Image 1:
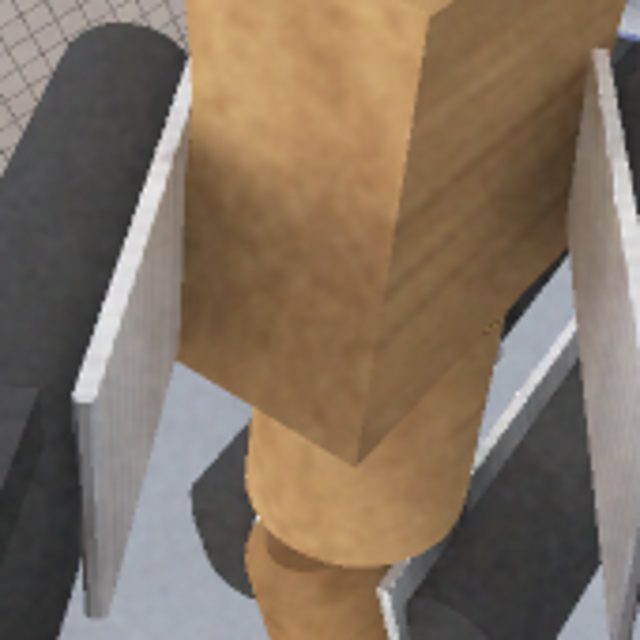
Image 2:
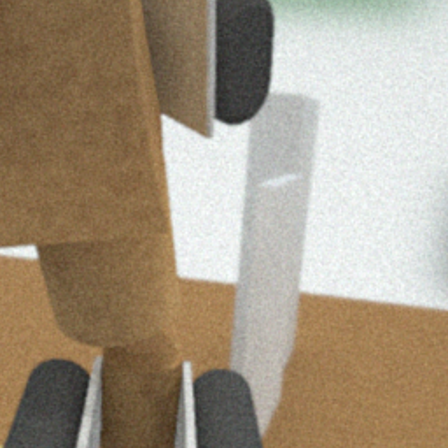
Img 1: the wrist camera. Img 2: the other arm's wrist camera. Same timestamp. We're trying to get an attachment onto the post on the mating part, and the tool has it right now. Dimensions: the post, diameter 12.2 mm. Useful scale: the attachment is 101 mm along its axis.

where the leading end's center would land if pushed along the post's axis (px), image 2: [116, 345]

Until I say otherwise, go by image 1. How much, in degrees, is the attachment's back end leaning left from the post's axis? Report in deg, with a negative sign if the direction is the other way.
-15.9
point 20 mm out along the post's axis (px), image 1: [268, 362]
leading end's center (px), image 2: [117, 306]
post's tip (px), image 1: [313, 528]
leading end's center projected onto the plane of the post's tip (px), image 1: [368, 526]
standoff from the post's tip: 0.63 cm
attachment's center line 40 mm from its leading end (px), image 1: [427, 51]
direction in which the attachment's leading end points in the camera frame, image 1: [-0.16, 0.87, 0.47]
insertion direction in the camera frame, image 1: [0.10, 0.83, 0.55]
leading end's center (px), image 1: [357, 477]

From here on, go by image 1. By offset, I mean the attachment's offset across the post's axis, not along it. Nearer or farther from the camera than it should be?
nearer

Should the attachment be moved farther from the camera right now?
Yes

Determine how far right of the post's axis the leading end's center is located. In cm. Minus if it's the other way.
0.44

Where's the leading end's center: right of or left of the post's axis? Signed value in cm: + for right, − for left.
0.44
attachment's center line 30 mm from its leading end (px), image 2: [76, 90]
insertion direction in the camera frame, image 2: [-0.10, 0.87, 0.47]
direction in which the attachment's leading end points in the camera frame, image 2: [0.06, 0.75, 0.66]
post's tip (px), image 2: [144, 340]

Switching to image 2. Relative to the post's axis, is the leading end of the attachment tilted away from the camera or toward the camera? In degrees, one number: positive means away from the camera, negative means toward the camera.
12.3
